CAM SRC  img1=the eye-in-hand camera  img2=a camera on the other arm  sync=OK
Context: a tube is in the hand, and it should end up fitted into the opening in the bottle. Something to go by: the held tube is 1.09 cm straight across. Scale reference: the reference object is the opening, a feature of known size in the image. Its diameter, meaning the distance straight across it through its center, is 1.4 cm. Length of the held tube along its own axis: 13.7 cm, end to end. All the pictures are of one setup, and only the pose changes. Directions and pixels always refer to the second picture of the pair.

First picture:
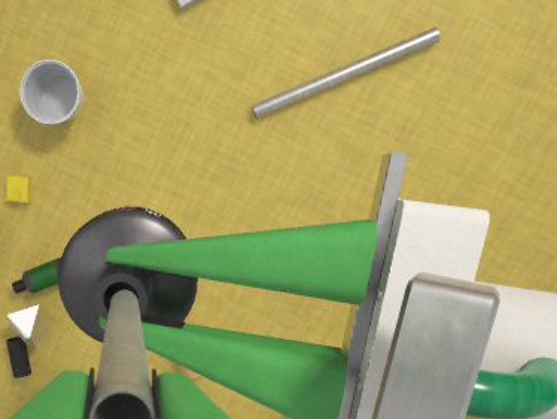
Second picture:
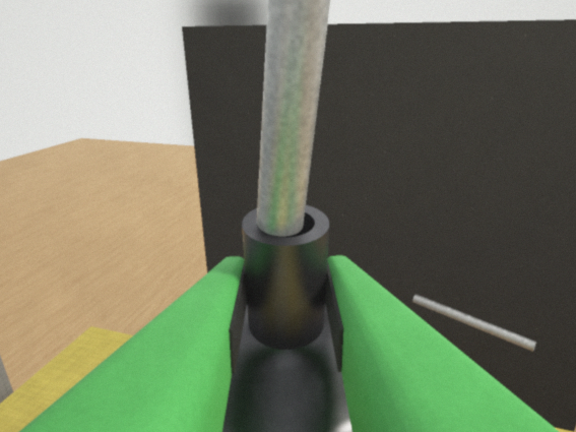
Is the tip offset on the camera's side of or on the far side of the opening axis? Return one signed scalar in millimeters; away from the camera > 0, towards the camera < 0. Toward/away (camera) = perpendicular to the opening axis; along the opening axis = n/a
-1.6
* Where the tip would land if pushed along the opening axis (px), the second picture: [279, 225]
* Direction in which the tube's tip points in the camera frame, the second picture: [-0.09, 0.85, 0.51]

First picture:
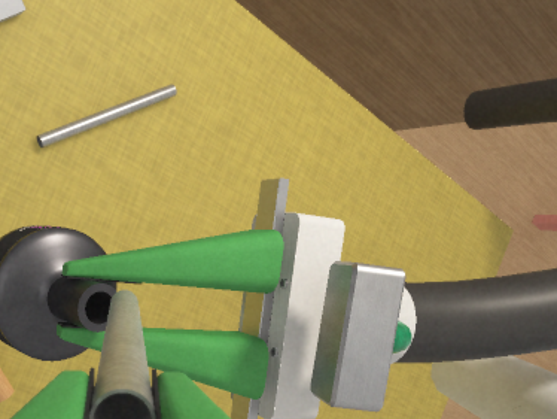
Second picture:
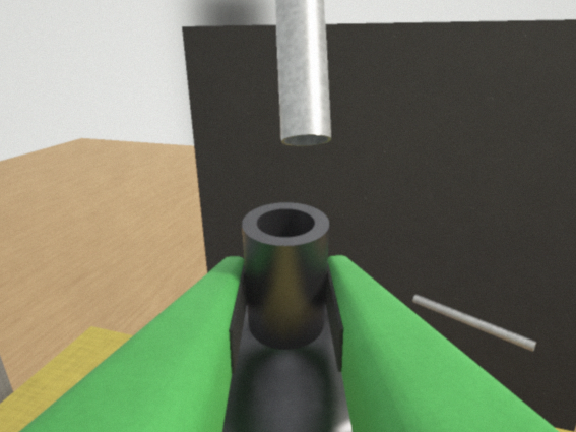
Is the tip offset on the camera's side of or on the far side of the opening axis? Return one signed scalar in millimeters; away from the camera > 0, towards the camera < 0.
0.7
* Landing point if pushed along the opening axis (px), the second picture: [304, 220]
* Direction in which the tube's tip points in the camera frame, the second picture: [0.05, 1.00, -0.06]

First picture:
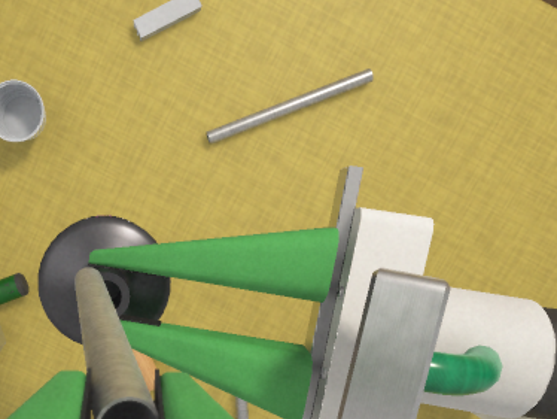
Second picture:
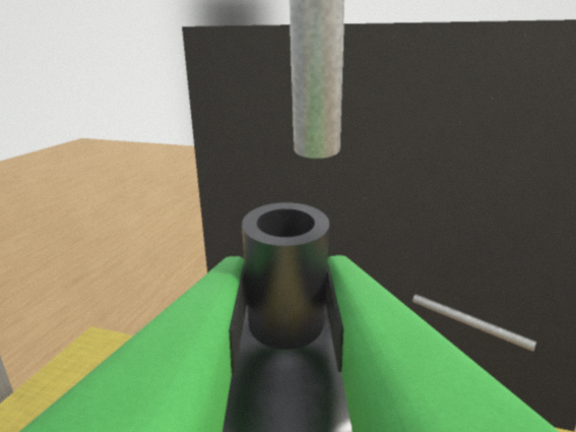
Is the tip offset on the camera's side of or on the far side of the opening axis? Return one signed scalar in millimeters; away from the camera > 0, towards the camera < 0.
7.9
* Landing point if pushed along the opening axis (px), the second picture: [315, 207]
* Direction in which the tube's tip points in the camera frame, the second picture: [0.03, 0.85, 0.53]
